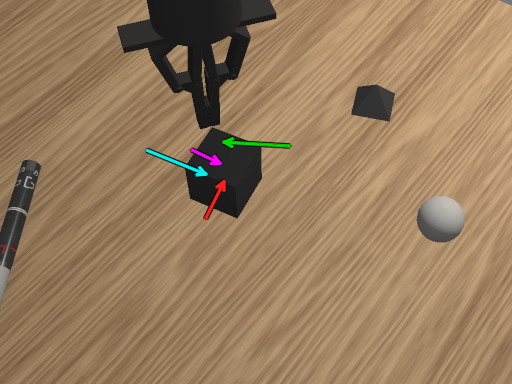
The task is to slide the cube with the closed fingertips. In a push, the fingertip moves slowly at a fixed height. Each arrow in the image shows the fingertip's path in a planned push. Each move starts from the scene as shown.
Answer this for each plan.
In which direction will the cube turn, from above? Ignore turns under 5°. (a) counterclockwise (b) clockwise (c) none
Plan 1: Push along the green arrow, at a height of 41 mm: a
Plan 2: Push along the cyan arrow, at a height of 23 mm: a
